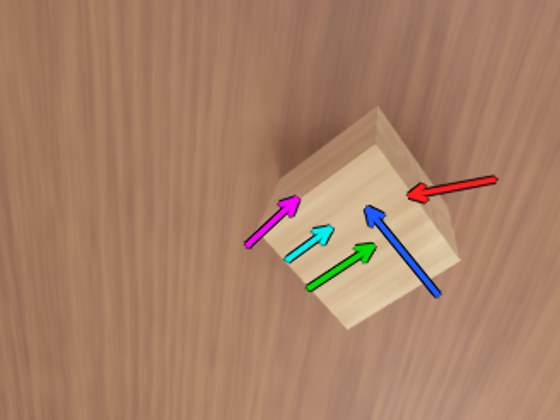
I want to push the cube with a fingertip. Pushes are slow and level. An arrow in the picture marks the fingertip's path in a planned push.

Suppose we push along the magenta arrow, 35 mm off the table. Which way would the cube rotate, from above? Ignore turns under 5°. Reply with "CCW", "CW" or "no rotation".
CW
